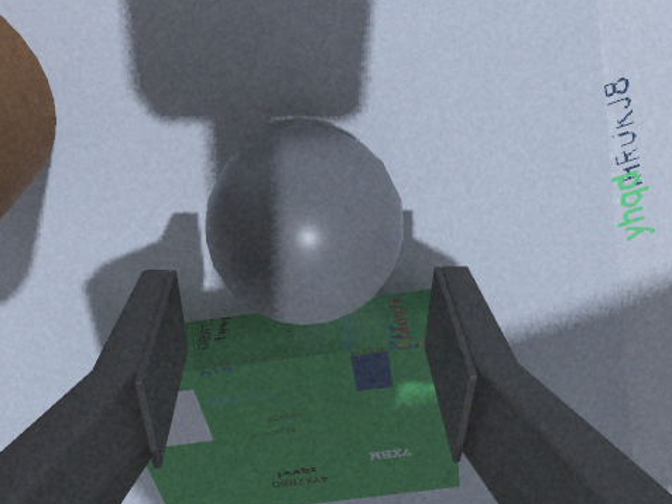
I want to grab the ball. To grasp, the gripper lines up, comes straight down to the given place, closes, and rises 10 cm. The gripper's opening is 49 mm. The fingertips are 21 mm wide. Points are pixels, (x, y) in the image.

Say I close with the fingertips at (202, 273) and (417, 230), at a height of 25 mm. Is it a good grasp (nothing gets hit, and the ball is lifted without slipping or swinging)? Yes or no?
Yes
